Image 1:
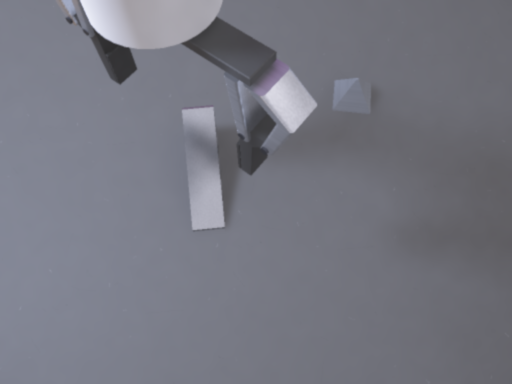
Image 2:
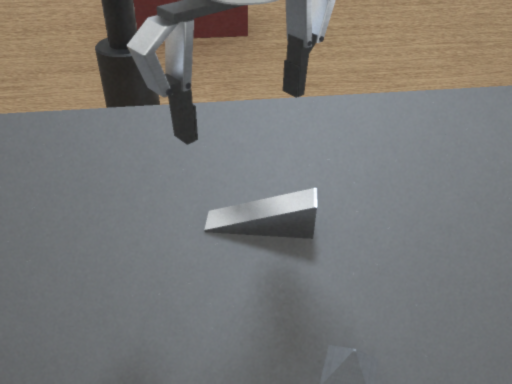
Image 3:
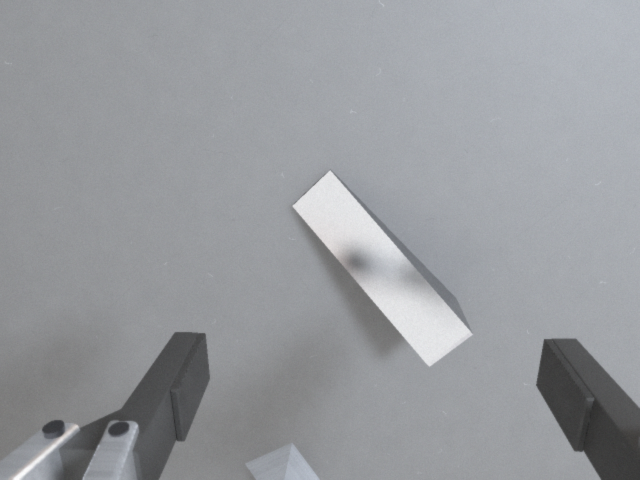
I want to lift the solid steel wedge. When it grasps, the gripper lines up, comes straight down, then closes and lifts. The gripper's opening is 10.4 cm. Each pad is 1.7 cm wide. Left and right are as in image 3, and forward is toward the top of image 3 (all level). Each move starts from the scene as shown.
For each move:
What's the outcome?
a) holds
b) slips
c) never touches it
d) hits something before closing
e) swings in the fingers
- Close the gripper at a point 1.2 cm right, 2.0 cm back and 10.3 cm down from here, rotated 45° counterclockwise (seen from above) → a
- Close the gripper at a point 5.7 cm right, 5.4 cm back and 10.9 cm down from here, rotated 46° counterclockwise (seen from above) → c
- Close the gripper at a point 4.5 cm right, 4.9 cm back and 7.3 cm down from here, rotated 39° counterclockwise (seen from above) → c
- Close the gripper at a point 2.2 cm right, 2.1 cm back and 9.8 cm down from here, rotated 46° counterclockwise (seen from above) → a
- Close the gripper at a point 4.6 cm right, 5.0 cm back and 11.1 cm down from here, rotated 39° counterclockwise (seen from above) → a
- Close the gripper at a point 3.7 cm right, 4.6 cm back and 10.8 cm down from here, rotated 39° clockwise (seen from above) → d
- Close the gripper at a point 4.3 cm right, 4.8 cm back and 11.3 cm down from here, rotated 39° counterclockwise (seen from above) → a
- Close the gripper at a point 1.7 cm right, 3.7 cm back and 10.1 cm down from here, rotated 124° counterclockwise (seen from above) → b
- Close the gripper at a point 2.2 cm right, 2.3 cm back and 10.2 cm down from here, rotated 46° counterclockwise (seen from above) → a
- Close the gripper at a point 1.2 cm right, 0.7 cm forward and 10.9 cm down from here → b
